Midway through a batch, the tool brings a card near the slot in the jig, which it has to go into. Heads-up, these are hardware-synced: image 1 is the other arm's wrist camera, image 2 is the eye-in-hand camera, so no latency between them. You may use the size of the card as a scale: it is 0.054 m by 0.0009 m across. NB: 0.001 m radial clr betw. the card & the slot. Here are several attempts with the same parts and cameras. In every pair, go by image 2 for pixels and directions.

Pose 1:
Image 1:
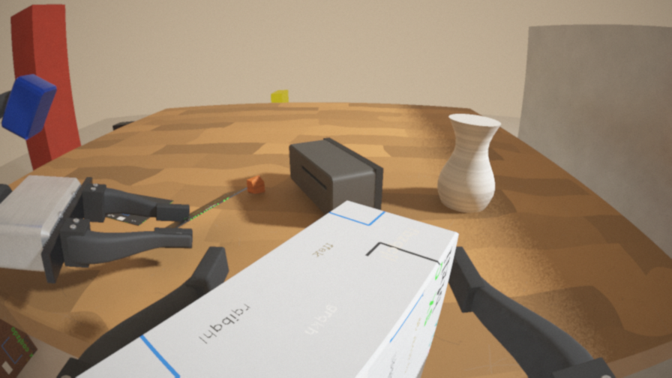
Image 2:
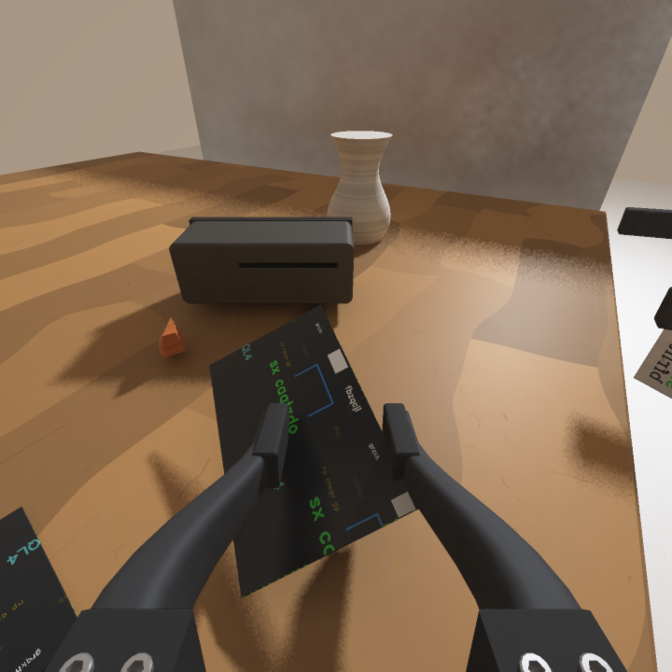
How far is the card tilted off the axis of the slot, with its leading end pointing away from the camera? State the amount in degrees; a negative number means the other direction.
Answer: -4.0
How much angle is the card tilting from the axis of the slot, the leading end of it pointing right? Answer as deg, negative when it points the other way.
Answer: -21.5
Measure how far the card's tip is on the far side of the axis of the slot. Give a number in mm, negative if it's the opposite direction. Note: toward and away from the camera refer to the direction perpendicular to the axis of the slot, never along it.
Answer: 1.9
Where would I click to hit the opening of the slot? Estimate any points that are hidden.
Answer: (287, 265)

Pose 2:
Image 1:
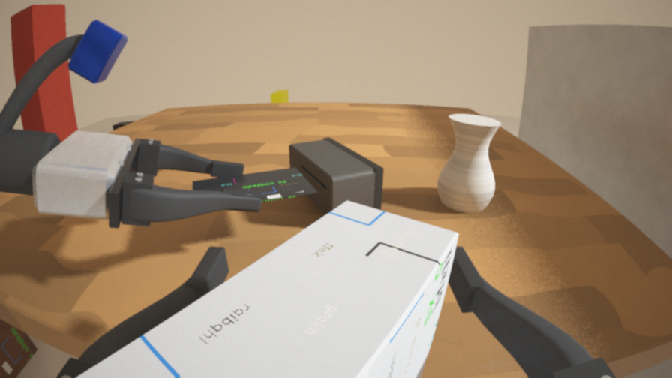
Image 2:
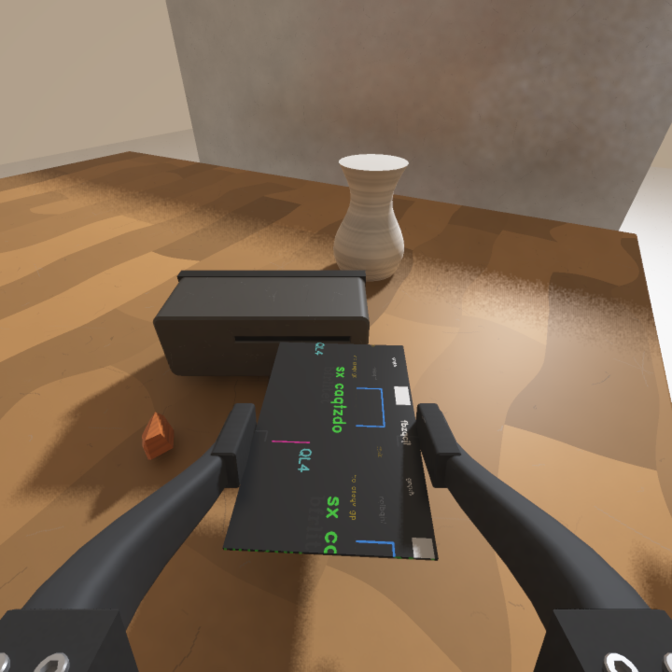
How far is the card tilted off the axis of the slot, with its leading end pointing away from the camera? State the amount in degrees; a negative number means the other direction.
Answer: 1.2
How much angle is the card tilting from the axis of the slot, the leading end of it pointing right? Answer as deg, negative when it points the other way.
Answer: 2.8
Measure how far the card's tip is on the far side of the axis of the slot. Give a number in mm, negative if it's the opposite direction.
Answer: -11.5
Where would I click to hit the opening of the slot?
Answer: (292, 339)
